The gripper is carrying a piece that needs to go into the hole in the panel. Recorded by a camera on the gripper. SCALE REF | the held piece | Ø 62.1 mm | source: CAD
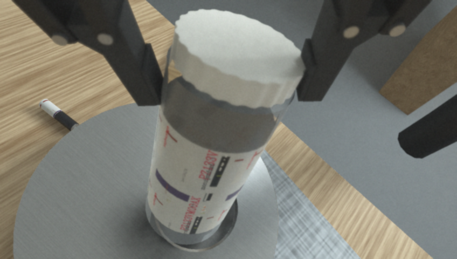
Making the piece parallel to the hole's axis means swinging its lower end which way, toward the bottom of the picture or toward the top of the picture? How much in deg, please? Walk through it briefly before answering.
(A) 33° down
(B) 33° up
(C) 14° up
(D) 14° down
Lower end at x=185, y=206
50 mm back along its center line: x=198, y=169
If it were straight, that would be at x=192, y=186
The difference has a component of 18.3 px toward the top of the picture
At about 1.46 px/mm, that's 18.3 / 1.46 = 12.5 mm
Its tail end leans asin(12.5 / 50) = 14° that way, so its lower end points toward the bottom of the picture
Final answer: C
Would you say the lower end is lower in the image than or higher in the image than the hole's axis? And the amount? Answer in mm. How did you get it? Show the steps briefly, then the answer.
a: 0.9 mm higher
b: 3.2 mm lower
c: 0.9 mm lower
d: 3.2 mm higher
Lower end at x=185, y=206, hole at x=197, y=205
Gap along the axis ≈ 10.1 mm
Pushed straight in, it lands at x=184, y=209
Its miss has a component of 3.9 px toward the bottom of the picture
Scale that way ≈ 1.21 px/mm
Offset = 3.9 / 1.21 = 3.2 mm
Final answer: b
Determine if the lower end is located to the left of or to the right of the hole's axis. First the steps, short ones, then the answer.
Lower end at x=185, y=206, hole at x=197, y=205
Gap along the axis ≈ 10.1 mm
Pushed straight in, it lands at x=184, y=209
Its miss has a component of 12.2 px to the left
Scale that way ≈ 1.2 px/mm
Offset = 12.2 / 1.2 = 10.2 mm
Final answer: Left
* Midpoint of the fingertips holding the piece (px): x=229, y=90
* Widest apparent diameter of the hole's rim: 80 px
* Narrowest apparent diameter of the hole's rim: 79 px
